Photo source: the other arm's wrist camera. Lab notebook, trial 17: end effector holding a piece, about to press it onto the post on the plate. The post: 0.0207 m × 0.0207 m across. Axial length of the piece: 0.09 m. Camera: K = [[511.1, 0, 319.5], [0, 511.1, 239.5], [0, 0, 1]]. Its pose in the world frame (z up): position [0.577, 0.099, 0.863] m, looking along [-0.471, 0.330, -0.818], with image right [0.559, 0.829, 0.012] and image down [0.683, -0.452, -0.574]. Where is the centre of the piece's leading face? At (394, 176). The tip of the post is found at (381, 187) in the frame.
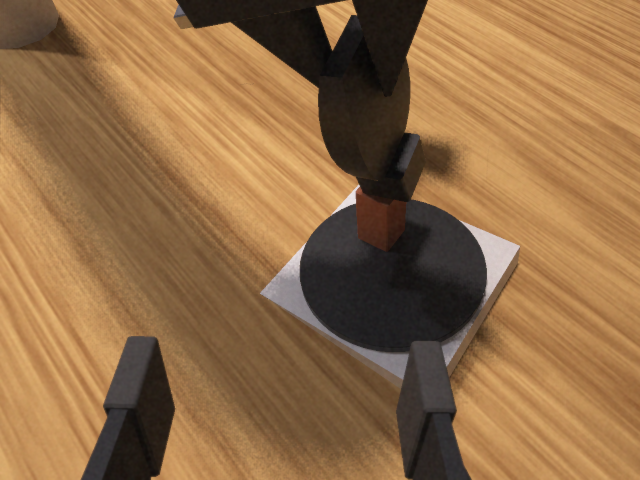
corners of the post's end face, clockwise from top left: (375, 169), (408, 182), (387, 207), (354, 192)
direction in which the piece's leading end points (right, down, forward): [0.32, 0.46, 0.83]
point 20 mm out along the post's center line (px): (381, 159)
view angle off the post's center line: 45.1°
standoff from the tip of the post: 5 mm
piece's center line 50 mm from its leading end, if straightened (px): (396, 96)
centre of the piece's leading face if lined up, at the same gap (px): (381, 180)

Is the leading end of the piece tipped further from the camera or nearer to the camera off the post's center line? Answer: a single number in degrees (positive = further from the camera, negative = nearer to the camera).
+11.6

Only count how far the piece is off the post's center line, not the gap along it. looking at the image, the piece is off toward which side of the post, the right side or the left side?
the right side

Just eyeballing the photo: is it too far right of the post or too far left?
It's too far right.

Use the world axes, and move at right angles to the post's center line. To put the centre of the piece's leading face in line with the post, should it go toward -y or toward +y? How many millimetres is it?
-y, 7 mm

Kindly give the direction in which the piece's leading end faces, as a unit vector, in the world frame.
[0.10, 0.33, -0.94]

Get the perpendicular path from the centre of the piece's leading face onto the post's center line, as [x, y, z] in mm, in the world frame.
[-1.9, -7.0, -0.5]

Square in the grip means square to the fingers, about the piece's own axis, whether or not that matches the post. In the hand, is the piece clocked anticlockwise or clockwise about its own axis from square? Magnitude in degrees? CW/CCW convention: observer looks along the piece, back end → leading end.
clockwise, 15.6°

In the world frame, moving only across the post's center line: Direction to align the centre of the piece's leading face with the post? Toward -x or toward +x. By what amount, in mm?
-x, 2 mm

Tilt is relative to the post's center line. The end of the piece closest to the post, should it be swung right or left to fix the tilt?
It should be swung left.

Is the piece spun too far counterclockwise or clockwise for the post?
Counterclockwise

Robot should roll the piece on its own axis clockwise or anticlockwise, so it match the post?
clockwise

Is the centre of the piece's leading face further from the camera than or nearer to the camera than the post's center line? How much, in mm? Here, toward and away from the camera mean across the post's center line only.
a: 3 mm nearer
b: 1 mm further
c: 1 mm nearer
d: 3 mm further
d

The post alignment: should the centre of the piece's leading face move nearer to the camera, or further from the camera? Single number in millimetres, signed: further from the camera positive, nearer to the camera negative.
-3
